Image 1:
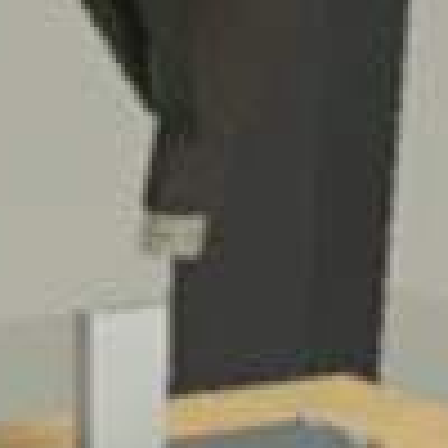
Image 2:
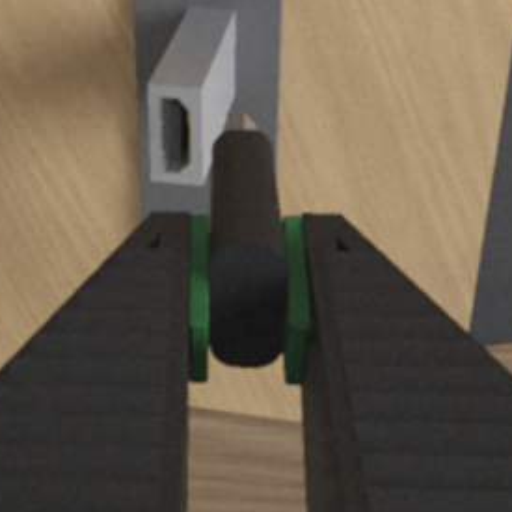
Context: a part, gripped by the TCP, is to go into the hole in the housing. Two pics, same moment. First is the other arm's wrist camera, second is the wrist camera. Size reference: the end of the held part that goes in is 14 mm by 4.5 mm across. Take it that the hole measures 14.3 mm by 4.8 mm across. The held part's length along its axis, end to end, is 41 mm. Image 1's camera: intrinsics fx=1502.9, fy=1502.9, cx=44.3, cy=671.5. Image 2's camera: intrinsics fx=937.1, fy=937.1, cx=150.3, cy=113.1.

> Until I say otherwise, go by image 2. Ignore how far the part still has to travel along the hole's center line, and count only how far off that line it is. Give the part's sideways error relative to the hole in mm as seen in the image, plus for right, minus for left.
+10.7 mm

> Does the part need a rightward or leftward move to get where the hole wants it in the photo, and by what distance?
Leftward, 10.7 mm

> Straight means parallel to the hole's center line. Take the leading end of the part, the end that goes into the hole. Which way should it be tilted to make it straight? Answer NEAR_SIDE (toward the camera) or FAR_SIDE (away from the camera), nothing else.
NEAR_SIDE

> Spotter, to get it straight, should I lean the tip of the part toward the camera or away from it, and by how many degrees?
Toward the camera, 8°

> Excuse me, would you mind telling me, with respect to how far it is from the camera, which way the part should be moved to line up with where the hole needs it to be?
Farther from the camera

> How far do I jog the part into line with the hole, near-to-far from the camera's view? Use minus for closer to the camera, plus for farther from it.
+8.7 mm

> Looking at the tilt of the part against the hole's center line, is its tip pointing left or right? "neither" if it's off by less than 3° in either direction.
left
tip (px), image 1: (170, 254)
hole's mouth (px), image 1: (119, 307)
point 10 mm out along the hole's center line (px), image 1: (120, 262)
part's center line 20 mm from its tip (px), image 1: (187, 158)
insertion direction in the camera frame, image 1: [0.01, 0.91, 0.41]
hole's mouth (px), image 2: (175, 136)
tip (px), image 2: (240, 154)
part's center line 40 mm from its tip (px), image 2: (246, 302)
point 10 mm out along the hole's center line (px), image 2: (163, 165)
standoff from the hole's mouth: 13.0 mm
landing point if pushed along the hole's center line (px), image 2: (252, 116)
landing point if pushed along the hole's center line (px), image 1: (168, 315)
